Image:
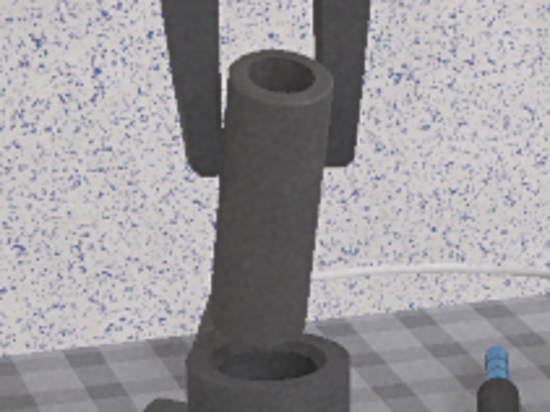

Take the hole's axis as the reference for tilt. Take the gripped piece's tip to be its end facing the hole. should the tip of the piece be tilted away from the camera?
no
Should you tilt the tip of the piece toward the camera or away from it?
toward
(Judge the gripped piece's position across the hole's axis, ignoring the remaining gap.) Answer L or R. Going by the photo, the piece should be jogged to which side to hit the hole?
R
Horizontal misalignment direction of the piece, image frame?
left
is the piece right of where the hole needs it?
no
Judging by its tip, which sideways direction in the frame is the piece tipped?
Left
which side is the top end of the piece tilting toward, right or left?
right
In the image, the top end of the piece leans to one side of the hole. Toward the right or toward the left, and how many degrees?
Toward the right, 6°
